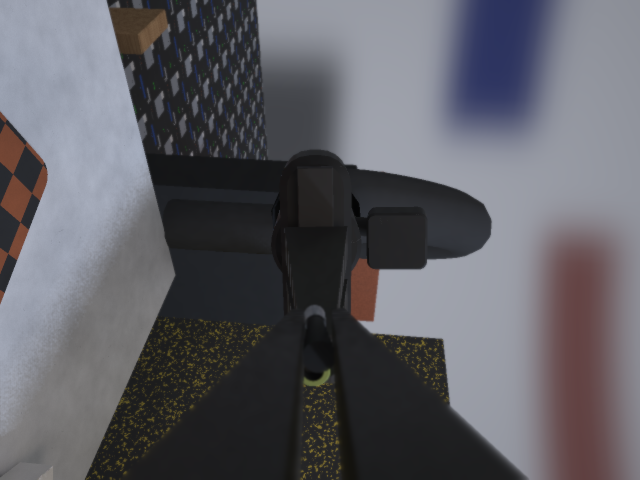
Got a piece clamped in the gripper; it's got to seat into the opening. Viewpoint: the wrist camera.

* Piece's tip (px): [314, 314]
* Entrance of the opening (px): [313, 371]
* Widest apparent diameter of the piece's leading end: 20 px
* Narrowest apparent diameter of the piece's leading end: 19 px
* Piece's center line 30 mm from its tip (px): [318, 354]
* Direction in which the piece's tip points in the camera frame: [-0.05, -0.23, 0.97]
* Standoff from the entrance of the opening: 2 mm
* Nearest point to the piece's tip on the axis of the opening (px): [313, 375]
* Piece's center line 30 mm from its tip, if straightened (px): [314, 358]
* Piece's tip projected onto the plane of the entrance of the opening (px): [314, 311]

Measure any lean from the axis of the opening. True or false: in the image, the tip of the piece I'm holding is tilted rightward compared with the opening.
False

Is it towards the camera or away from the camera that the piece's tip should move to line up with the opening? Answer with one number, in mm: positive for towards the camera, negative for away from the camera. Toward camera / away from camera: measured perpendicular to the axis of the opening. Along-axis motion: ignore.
-23

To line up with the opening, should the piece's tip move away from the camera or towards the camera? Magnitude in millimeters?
Away, 23 mm
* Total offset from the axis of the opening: 23 mm
